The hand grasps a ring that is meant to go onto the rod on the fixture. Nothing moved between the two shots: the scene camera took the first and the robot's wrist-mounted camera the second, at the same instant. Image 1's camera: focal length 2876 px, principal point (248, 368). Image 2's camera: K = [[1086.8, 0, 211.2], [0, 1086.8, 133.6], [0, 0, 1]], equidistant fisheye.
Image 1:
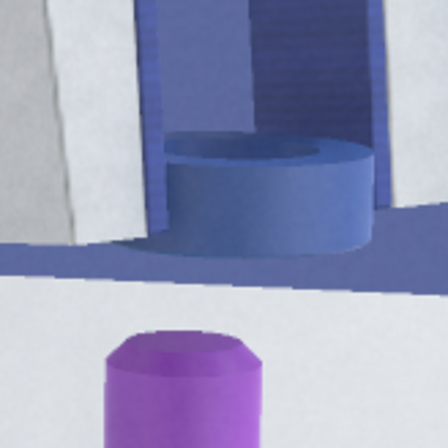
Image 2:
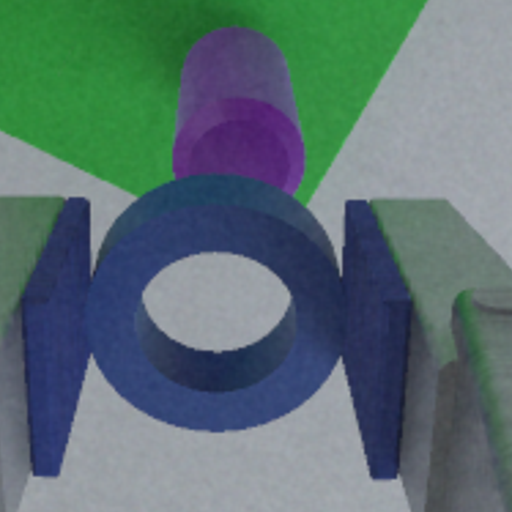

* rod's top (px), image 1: (184, 341)
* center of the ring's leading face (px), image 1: (231, 236)
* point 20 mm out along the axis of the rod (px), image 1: (188, 137)
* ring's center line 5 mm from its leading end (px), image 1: (232, 183)
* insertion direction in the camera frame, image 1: [-0.02, 0.98, 0.20]
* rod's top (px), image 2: (239, 167)
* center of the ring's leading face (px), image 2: (216, 286)
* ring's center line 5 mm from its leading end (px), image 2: (216, 309)
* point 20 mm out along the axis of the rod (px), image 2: (242, 242)
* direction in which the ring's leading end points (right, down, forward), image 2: [0.01, -0.34, 0.94]
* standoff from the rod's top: 12 mm
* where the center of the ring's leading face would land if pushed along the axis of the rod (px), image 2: (216, 239)
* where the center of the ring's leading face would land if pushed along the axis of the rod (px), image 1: (228, 359)
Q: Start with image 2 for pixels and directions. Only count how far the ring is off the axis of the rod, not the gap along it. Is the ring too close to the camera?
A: No.
